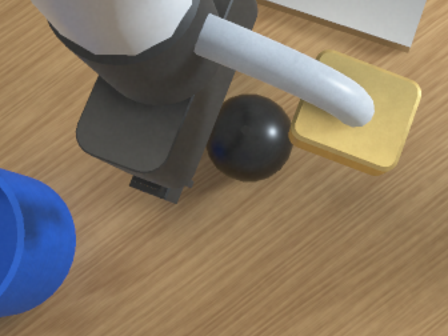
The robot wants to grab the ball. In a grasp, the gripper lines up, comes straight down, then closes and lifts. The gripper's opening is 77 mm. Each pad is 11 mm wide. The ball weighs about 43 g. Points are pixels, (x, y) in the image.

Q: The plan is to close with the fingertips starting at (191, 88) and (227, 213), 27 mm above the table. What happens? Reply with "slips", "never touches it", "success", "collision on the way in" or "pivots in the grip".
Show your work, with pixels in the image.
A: Way in: clear.
The fingers overlap it by 16 mm from their tips.
They meet a corner or a slope.
That's too steep for friction to hold.
Answer: slips
